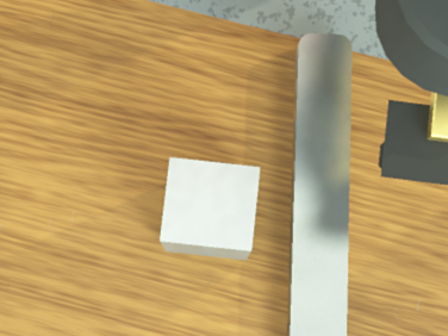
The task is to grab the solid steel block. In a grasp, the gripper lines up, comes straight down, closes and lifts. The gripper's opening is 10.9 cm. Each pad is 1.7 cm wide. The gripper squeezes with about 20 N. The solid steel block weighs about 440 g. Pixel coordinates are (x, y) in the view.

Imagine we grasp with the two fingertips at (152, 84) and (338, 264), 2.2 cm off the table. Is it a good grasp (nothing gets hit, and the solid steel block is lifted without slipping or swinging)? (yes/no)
no
